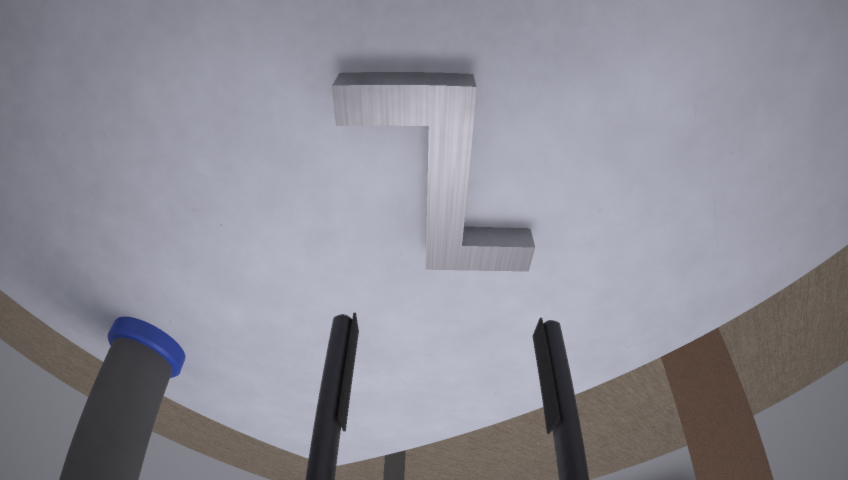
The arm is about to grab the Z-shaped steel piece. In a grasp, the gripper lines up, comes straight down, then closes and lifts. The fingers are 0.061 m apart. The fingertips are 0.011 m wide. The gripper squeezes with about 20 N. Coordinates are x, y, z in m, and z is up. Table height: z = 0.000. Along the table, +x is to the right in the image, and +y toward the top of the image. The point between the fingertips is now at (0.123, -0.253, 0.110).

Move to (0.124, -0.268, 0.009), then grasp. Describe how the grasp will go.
It's held firmly, and lifts cleanly.

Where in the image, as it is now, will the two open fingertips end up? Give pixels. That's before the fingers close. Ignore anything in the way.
(387, 183) and (500, 187)

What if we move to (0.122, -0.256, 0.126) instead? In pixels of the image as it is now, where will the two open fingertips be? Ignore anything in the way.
(348, 365) and (537, 369)

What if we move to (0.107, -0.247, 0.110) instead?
(306, 307) and (491, 315)

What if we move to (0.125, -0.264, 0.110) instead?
(365, 338) and (533, 342)

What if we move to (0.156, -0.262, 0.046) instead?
(448, 220) and (575, 225)
